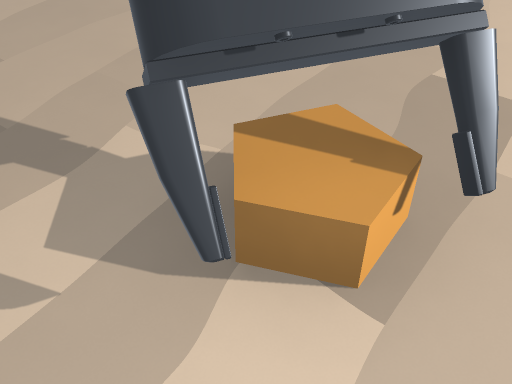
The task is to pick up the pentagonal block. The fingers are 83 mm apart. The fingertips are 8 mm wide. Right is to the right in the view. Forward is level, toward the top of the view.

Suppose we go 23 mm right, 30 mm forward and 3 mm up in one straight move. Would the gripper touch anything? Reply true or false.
true
